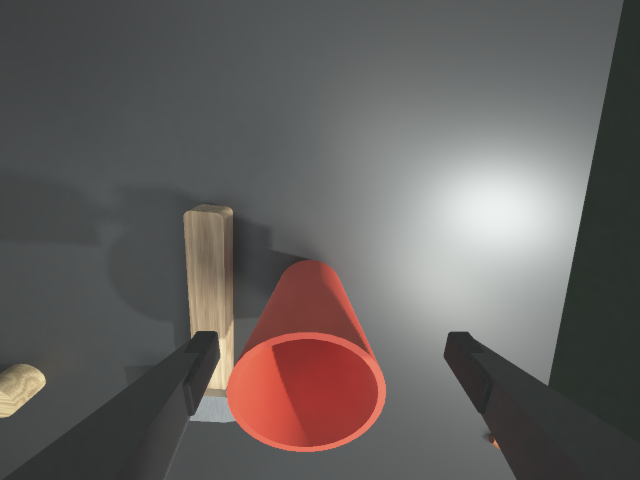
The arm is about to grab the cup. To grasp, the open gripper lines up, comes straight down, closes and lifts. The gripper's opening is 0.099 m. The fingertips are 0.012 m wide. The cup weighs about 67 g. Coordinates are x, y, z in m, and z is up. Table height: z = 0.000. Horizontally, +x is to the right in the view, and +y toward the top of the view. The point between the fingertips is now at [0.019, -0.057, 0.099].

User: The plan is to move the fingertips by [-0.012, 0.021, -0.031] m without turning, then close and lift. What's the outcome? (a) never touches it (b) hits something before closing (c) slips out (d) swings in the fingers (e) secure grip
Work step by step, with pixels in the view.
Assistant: Open fingertips: [212, 269] and [401, 271]
Their height above the table: 0.068 m
Way in: clear.
Between the pads: nothing. They close 0.007 m to the side of it.
Answer: a
